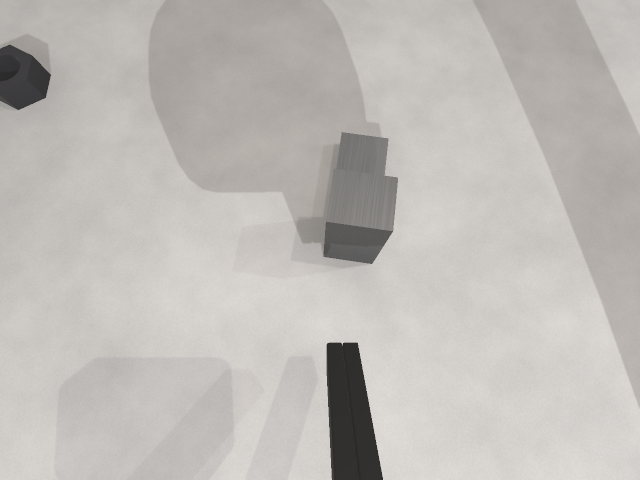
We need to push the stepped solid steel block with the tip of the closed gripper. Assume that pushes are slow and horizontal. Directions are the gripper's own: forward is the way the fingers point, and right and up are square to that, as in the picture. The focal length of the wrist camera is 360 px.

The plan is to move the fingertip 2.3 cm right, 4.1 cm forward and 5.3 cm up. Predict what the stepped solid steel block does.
It slides, and turns counterclockwise by about 20° (seen from above).

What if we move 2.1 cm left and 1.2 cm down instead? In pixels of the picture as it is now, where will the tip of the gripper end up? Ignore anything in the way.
[290, 385]

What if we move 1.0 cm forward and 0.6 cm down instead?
[340, 355]
